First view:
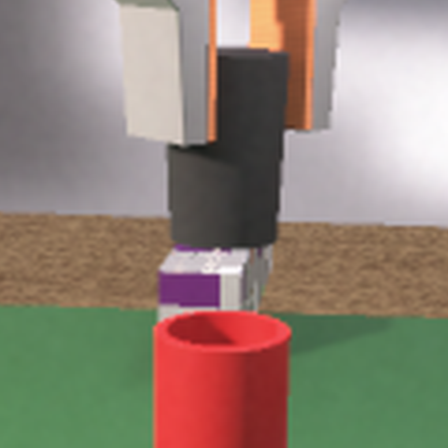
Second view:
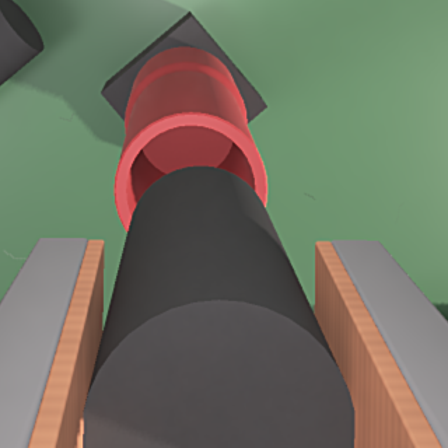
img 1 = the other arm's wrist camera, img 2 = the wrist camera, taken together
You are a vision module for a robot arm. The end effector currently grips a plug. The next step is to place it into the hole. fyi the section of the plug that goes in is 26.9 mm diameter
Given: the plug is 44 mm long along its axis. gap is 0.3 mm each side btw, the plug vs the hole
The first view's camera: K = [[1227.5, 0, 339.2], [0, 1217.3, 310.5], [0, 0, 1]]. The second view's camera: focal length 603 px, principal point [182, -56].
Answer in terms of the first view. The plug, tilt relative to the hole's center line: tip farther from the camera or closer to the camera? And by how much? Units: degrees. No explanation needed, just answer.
0°
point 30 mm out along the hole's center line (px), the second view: [196, 262]
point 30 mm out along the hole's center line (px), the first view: [224, 208]
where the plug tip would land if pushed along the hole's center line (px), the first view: [222, 330]
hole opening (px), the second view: [190, 190]
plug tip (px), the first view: [223, 237]
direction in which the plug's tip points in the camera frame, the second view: [-0.01, 0.01, 1.00]
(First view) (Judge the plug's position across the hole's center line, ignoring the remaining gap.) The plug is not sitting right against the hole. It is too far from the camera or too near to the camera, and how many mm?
Too near to the camera, by 1.2 mm.
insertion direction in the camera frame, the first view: [-0.04, 0.96, 0.28]
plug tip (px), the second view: [200, 237]
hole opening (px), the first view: [222, 329]
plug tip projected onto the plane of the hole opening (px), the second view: [195, 186]
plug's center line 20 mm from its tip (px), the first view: [225, 154]
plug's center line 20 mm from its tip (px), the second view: [206, 305]
